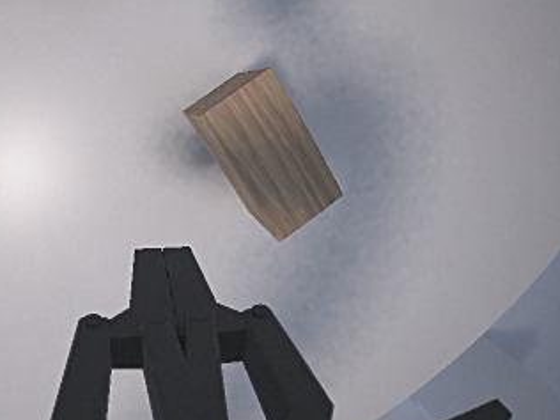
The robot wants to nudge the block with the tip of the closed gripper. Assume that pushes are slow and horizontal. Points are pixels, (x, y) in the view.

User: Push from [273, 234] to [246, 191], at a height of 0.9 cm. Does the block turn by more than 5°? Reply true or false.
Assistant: true

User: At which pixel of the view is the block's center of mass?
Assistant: [258, 149]

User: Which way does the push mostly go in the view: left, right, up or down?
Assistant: up
